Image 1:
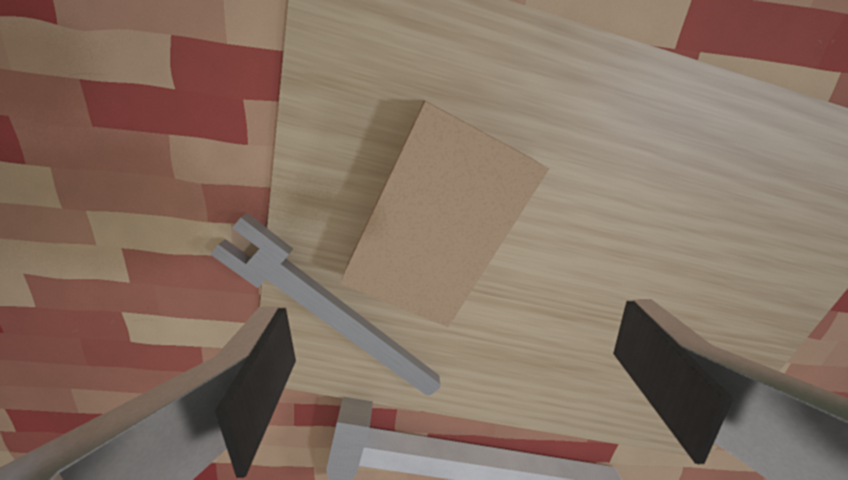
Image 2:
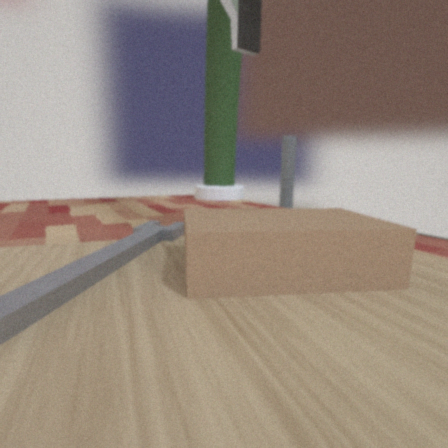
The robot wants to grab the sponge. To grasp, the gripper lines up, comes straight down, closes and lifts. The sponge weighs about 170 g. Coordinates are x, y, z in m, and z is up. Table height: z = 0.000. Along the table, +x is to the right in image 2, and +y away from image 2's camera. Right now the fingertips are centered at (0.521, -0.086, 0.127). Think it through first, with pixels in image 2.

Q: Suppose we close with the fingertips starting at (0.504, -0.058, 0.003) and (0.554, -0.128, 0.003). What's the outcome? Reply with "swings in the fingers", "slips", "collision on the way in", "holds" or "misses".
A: Open fingertips: (255, 247) and (381, 290)
Their height above the table: 0.003 m
Way in: a finger hits the sponge at (245, 208).
Answer: collision on the way in
